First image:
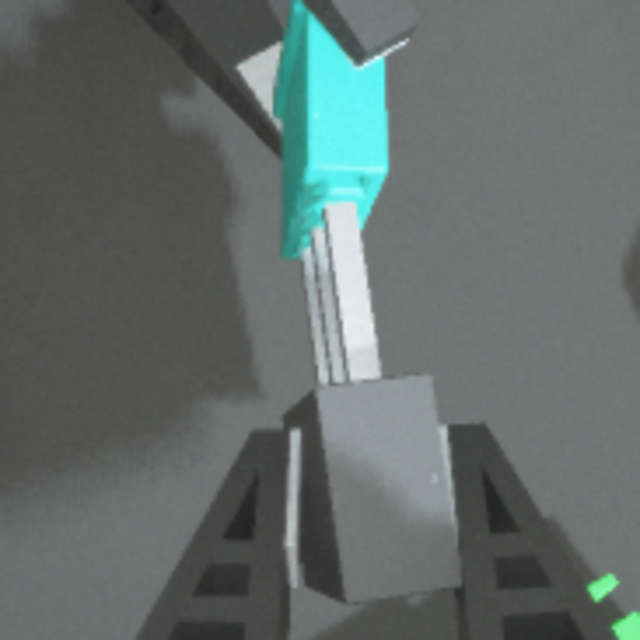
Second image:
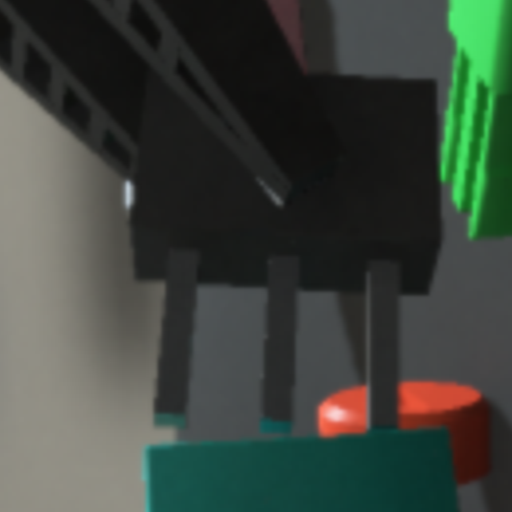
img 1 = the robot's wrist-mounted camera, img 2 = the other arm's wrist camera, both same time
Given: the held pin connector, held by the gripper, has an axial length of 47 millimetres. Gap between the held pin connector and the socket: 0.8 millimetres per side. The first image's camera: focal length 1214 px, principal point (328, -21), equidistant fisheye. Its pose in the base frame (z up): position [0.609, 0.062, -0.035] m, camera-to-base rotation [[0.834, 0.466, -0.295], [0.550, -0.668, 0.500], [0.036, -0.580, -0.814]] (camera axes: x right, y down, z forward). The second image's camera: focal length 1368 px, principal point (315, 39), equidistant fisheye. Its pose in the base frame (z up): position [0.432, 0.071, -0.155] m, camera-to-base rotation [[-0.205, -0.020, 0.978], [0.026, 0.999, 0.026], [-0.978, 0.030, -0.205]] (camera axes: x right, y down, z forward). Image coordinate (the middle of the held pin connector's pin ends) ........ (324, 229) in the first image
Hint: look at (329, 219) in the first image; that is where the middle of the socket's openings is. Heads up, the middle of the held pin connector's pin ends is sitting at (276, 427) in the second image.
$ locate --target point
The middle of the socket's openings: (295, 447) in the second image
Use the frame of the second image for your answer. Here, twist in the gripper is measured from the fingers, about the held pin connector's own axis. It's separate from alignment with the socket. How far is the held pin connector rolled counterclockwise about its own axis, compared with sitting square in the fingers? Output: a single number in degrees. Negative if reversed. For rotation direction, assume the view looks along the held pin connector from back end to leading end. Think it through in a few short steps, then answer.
Across its leading end, its midline runs from (153, 420) to (398, 432)
Square in the fingers, that would run from (154, 411) to (394, 441)
So it's rolled about 10° clockwise
Answer: -10
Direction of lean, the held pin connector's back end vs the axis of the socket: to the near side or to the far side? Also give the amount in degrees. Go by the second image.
9 degrees to the far side
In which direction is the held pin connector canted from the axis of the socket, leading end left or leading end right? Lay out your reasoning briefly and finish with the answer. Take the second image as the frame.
Leading end at (276, 427)
20 mm back along its center line: (283, 276)
If it were straight, that would be at (263, 265)
The difference has a component of 18.3 px right
At about 8.4 px/mm, that's 18.3 / 8.4 = 2.2 mm
Its back end leans asin(2.2 / 20) = 6° that way, so its leading end points left
Answer: Left
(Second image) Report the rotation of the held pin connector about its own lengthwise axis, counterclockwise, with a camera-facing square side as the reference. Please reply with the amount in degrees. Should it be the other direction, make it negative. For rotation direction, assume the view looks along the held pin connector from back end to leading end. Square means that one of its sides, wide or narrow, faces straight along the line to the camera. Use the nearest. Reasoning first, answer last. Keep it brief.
Across its leading end, its midline runs from (153, 420) to (398, 432)
Square to the camera, that would run from (153, 420) to (398, 431)
So it's rolled about 1° counterclockwise
Answer: 1
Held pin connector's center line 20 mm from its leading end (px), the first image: (345, 380)
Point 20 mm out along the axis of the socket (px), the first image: (331, 365)
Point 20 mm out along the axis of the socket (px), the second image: (282, 285)
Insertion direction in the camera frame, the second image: [0.09, 0.84, -0.54]
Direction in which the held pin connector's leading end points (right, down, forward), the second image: [-0.03, 0.75, -0.66]
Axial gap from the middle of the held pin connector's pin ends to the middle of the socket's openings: 2.3 mm
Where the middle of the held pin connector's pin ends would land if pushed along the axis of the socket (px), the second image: (277, 446)
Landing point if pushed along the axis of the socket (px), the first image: (324, 213)
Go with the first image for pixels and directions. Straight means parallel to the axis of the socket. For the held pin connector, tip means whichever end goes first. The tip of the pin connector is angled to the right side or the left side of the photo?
It is angled to the left side.
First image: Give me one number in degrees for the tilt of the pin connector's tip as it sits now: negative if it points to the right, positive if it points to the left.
+7°
